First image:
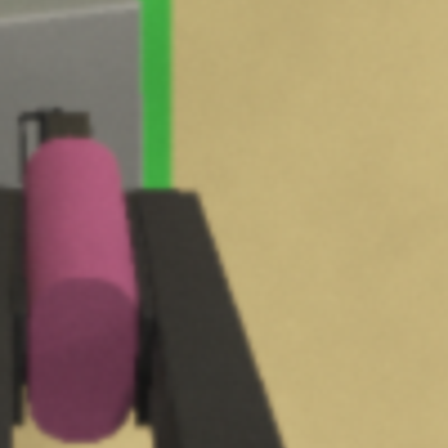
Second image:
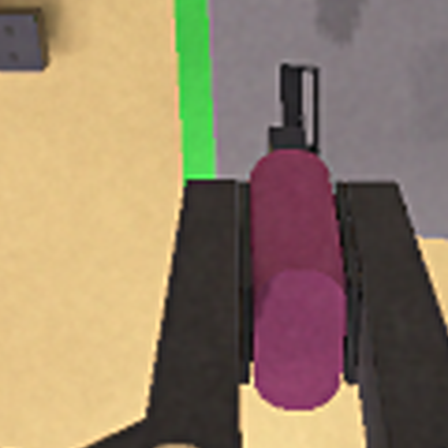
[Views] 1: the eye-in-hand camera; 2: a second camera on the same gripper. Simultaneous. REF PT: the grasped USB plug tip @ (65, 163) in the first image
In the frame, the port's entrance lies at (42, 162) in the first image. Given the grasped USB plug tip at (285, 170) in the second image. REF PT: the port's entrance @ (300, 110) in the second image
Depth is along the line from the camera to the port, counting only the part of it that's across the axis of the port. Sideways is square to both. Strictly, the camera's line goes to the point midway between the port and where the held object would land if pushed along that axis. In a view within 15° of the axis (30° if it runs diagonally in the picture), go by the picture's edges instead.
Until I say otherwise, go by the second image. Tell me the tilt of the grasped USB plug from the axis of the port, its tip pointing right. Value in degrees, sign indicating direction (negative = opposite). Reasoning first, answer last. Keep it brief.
Tip at (285, 170)
30 mm back along its center line: (294, 293)
If it were straight, that would be at (226, 292)
The difference has a component of 61.8 px right
At about 9.68 px/mm, that's 61.8 / 9.68 = 6.4 mm
Its tail end leans asin(6.4 / 30) = 12° that way, so its tip points left
=> -12

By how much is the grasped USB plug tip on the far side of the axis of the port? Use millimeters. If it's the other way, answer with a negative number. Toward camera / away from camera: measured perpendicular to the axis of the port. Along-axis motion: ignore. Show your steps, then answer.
The second image: tip at (285, 170), port at (300, 110)
The first image: tip at (65, 163), port at (42, 162)
Let g be the gap along the axis, d the offset away from the second image's camera, and s the offset to the right in the second image
s ≈ 1.6 mm
In the second image it looks 7.3 mm out along the axis: 0.43 g + 0.9 d - 0.01 s = 7.3
In the first image it looks 1.4 mm out along the axis: 0.47 g - 0.52 d - 0.71 s = 1.4
Solving: g = 9.4 mm, d = 3.6 mm
=> 3.6

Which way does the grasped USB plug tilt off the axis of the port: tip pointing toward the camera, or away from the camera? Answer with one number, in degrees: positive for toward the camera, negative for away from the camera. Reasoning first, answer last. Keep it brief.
Tip at (285, 170)
30 mm back along its center line: (294, 293)
If it were straight, that would be at (226, 292)
The difference has a component of 26.0 px toward the camera
At about 8.18 px/mm, that's 26.0 / 8.18 = 3.2 mm
Its tail end leans asin(3.2 / 30) = 6° that way, so its tip points away from the camera
=> -6

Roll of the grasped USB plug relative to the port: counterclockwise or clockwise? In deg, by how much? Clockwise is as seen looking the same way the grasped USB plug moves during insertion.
Clockwise, 3°
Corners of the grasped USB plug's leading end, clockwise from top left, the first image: (45, 110), (89, 110), (85, 216), (42, 215)
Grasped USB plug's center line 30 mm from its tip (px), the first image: (77, 305)
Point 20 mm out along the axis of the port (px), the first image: (94, 241)
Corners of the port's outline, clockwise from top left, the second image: (279, 63), (318, 65), (320, 156), (282, 154)
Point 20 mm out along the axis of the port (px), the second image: (266, 178)
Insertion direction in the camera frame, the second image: [0.24, -0.39, 0.89]
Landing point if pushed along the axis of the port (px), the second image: (300, 138)
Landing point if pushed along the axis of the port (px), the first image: (41, 129)
